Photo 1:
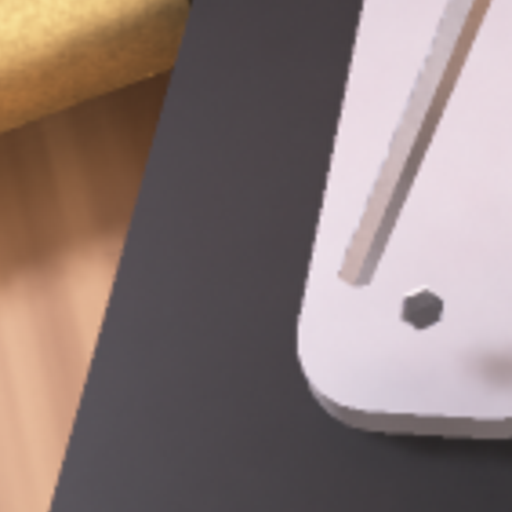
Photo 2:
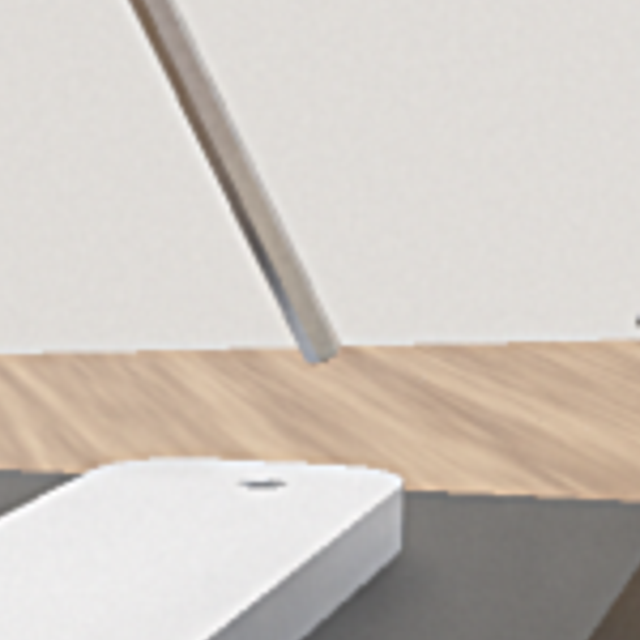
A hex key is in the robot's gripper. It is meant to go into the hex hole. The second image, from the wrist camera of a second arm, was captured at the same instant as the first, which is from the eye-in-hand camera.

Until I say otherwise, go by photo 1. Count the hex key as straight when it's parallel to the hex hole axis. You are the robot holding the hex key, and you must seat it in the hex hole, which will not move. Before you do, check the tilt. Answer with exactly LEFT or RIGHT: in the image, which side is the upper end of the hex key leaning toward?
RIGHT

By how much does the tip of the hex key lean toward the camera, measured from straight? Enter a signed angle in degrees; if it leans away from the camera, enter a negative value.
13°

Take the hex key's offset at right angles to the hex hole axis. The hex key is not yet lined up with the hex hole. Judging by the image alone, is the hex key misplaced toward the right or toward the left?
Toward the left

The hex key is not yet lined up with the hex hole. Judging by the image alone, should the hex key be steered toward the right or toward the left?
Toward the right
